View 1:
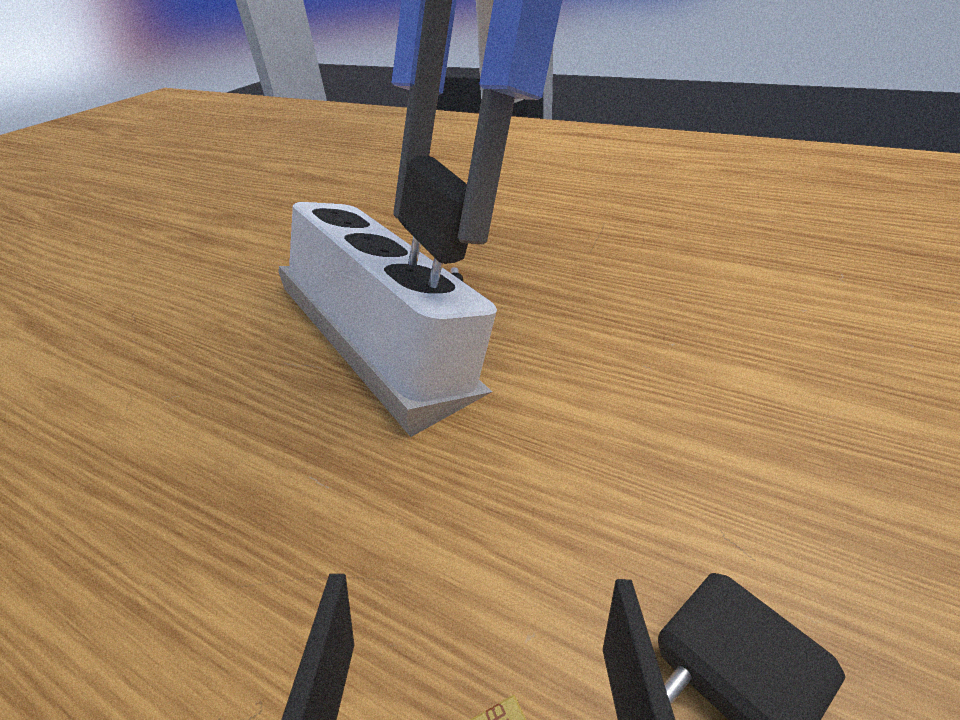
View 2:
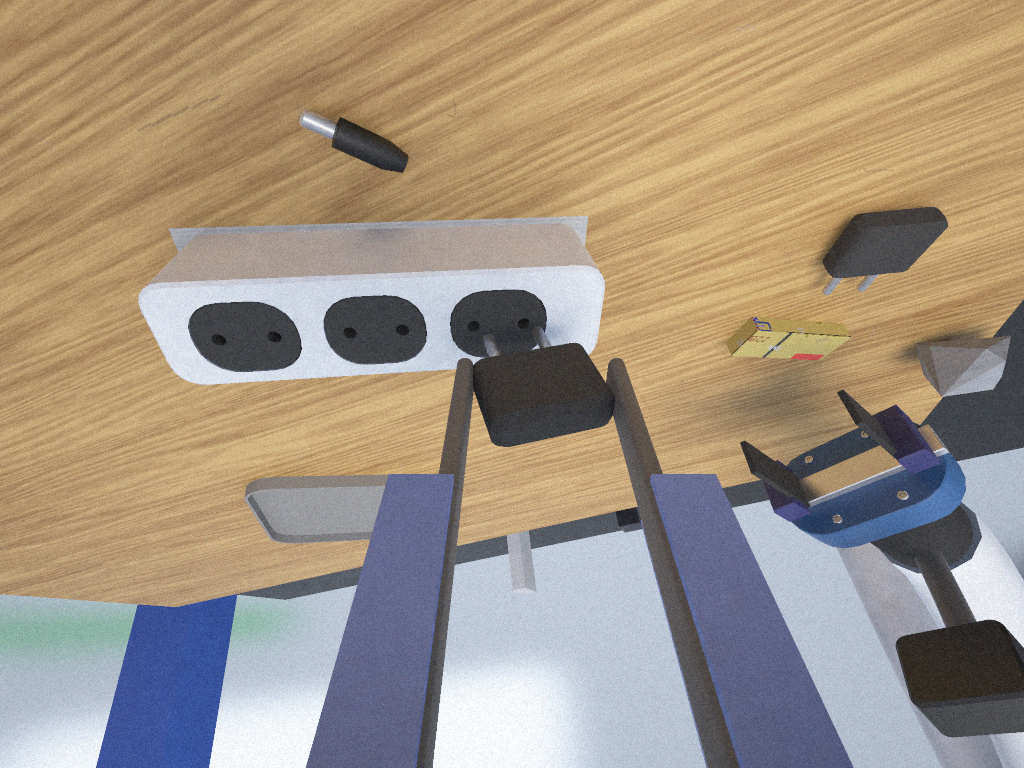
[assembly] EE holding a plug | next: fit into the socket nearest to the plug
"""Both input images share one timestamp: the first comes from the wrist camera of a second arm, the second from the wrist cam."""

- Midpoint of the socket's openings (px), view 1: [419, 277]
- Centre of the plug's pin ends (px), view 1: [422, 275]
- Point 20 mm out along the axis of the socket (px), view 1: [426, 237]
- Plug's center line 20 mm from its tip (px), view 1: [430, 236]
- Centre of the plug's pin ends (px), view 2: [512, 333]
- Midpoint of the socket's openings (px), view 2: [499, 325]
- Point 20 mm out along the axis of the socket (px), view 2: [505, 355]
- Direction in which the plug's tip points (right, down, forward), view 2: [-0.28, -0.66, 0.70]
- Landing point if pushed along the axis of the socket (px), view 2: [511, 329]
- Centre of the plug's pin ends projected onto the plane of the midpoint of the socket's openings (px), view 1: [420, 281]

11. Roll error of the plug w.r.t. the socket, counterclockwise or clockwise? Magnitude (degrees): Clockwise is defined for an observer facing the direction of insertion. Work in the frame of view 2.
1 degree counterclockwise

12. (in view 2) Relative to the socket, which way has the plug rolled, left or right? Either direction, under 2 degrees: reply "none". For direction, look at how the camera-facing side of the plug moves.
none

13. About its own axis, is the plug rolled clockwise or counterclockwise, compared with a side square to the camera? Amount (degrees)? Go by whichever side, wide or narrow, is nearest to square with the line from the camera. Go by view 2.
22 degrees clockwise

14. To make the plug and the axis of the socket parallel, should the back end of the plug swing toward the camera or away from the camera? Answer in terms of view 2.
Toward

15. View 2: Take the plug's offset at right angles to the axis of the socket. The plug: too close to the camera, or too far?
Too far
